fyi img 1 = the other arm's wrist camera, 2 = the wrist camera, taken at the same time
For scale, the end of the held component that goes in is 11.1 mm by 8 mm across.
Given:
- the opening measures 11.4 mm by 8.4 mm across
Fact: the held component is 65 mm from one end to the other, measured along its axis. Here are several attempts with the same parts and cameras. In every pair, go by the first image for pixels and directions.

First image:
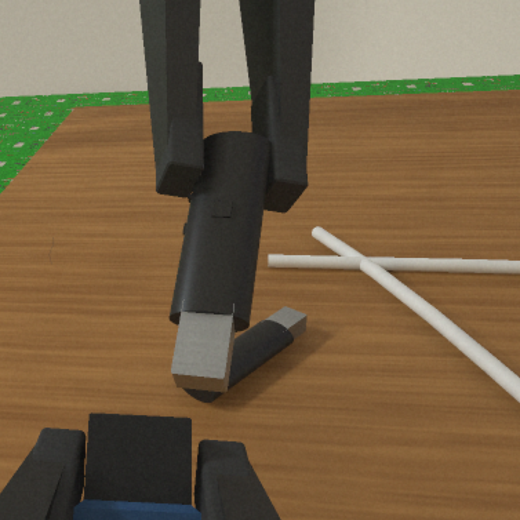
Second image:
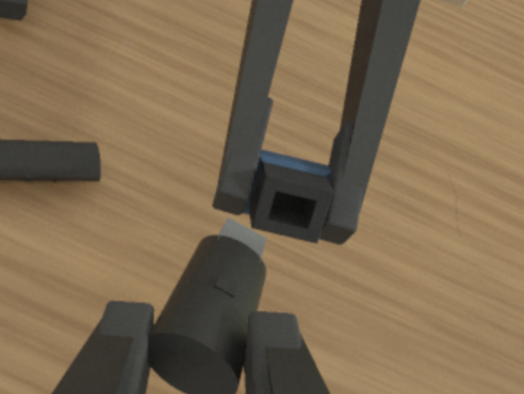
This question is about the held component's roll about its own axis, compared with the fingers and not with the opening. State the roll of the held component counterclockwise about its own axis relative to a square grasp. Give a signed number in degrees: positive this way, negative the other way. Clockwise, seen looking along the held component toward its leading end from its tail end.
-24
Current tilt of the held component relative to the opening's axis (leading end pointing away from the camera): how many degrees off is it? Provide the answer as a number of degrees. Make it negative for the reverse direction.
-3
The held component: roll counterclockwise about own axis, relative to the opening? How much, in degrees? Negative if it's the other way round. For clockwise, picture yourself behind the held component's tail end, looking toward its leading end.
-14
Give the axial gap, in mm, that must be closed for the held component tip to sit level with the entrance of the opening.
12 mm

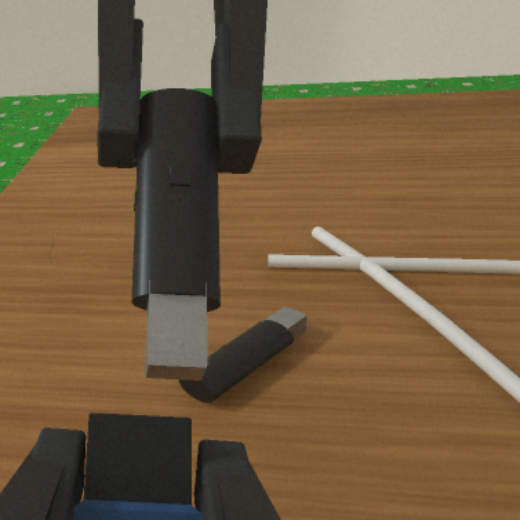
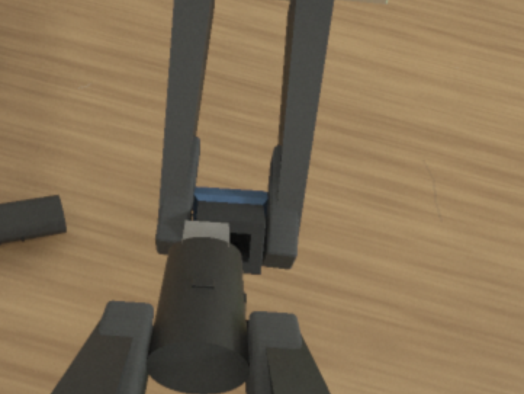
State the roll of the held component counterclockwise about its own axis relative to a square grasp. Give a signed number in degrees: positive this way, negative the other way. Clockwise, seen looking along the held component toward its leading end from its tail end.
0
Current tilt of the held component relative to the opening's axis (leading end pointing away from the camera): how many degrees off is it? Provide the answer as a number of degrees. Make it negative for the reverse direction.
0
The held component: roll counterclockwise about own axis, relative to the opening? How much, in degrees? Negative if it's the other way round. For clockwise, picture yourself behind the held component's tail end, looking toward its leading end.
0
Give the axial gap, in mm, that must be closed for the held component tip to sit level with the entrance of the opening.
9 mm

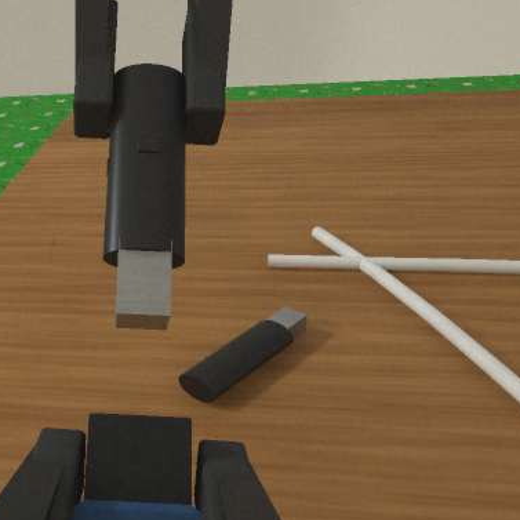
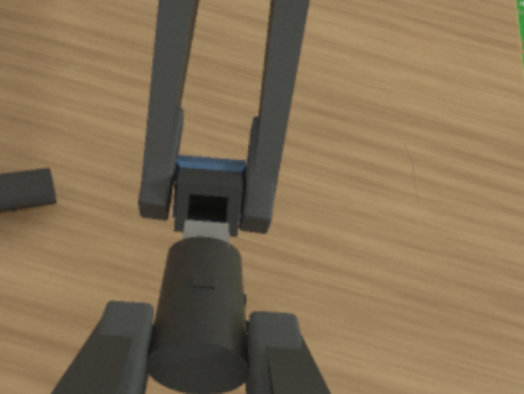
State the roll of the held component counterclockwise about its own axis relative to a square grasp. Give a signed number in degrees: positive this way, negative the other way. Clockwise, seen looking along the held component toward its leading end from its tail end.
-1
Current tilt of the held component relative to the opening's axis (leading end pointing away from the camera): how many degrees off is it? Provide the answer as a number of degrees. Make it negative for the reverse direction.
0
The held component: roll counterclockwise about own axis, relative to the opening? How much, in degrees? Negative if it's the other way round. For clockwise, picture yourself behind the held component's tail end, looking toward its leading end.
0
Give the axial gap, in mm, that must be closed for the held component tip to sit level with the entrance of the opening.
22 mm

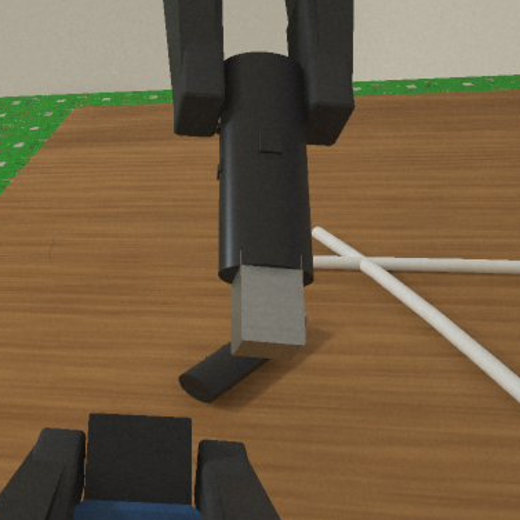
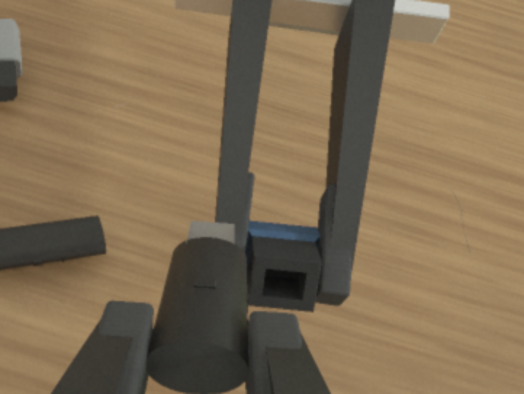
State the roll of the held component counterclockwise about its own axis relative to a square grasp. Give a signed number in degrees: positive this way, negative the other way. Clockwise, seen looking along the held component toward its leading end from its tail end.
0
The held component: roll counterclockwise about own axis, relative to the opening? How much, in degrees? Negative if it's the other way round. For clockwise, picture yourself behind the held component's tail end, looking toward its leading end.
2
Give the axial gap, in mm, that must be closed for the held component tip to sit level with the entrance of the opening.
11 mm

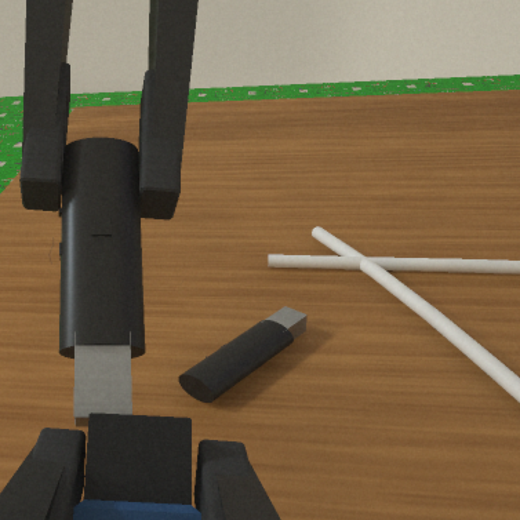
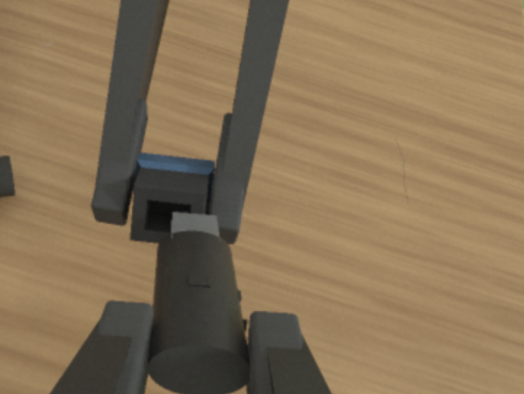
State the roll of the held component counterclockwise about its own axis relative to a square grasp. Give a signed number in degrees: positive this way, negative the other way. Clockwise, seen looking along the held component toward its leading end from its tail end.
-2
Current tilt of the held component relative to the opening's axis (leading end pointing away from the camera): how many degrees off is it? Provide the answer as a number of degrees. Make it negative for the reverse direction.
0
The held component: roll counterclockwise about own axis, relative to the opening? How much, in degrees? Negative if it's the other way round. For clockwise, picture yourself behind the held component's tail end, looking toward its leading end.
1
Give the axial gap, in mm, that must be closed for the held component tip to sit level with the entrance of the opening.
1 mm

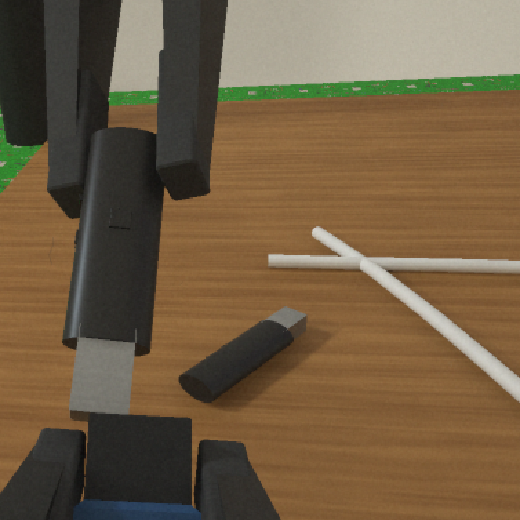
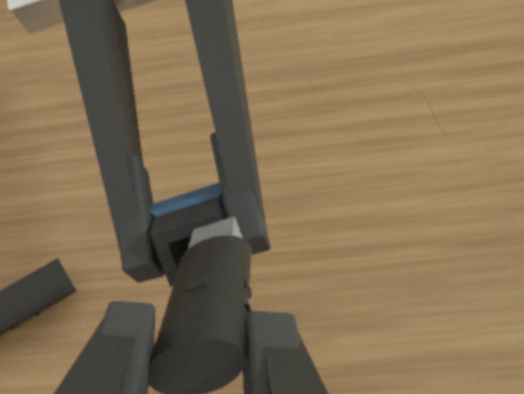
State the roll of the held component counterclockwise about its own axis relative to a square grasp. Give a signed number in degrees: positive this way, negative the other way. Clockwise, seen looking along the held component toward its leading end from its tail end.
24
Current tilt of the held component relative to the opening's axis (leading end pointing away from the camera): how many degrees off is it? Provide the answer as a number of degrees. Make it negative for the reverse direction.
0
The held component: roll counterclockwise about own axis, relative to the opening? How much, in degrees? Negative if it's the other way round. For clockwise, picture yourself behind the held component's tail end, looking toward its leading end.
2
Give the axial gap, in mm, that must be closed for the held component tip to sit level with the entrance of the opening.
0 mm
